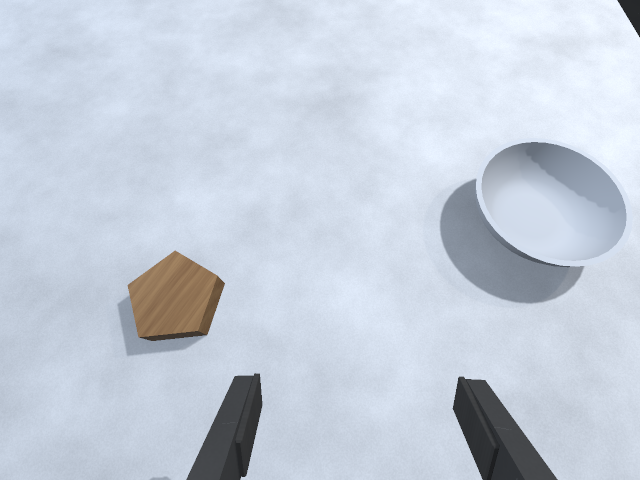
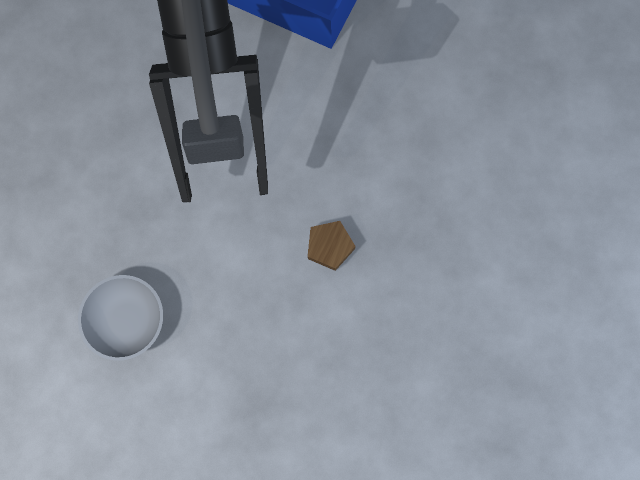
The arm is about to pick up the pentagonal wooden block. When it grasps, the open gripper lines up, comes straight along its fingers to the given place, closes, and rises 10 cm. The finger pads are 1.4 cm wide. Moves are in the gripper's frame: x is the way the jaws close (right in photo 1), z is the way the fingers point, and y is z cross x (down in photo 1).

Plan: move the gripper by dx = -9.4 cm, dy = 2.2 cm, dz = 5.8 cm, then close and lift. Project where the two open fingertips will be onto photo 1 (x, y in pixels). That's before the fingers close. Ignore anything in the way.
[105, 333] and [225, 334]

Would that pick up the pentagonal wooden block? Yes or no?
Yes

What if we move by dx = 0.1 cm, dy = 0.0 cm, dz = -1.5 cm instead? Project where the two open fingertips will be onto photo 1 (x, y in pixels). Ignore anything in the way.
[256, 429] and [479, 433]
